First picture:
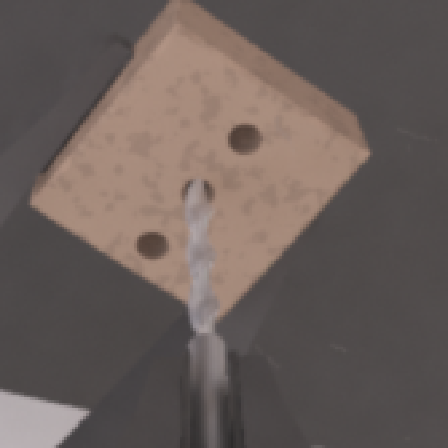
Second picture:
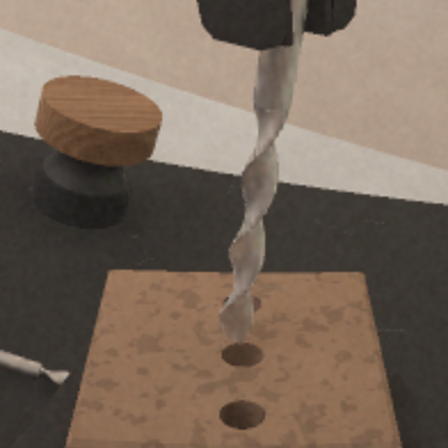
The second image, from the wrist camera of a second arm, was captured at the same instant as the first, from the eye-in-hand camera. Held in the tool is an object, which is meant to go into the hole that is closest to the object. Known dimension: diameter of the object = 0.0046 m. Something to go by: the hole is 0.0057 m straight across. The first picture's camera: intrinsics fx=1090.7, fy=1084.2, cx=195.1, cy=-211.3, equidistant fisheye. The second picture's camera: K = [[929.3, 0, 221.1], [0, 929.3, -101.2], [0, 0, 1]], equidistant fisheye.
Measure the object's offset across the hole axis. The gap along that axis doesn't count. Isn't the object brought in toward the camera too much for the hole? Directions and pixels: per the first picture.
Yes

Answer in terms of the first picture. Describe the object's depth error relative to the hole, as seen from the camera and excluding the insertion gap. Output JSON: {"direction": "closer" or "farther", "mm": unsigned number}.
{"direction": "closer", "mm": 2.2}

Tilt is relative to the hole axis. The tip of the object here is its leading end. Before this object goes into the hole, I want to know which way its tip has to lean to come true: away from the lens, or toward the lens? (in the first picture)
Away from the lens

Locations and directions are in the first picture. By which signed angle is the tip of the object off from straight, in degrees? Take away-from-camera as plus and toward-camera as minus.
-10°
